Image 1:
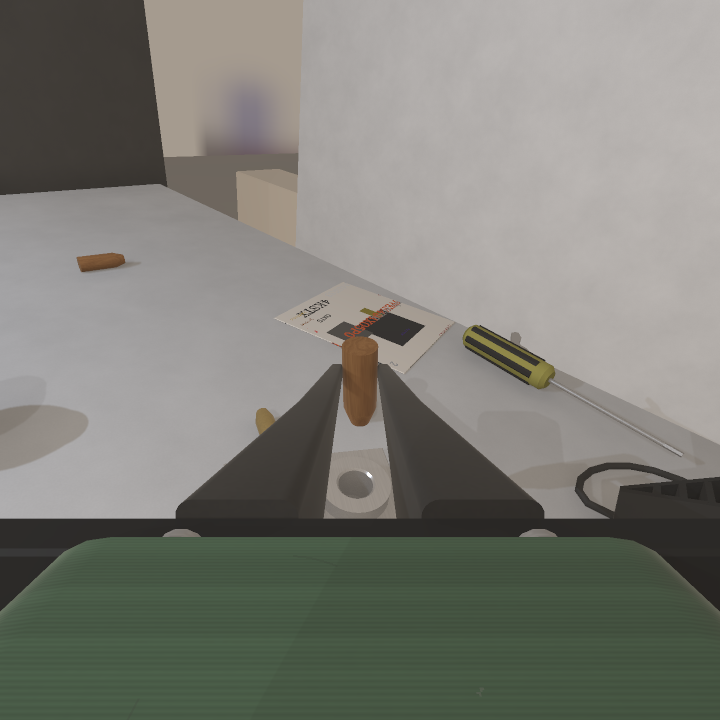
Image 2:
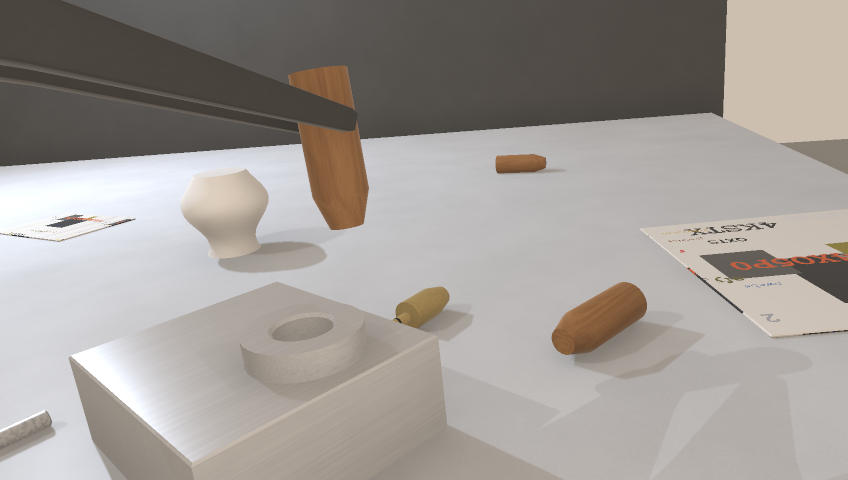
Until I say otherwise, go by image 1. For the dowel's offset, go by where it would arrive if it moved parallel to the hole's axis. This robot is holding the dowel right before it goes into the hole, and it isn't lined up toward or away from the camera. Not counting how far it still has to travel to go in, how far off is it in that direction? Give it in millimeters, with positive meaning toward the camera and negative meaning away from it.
-14.4 mm
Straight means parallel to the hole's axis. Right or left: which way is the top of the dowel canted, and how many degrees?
Left, 6 degrees
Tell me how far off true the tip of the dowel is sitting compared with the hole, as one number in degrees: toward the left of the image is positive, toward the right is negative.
-6°
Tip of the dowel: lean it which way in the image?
Left
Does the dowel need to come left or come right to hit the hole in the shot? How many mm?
Right, 2.3 mm
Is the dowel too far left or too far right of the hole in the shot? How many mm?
Left, 2.3 mm
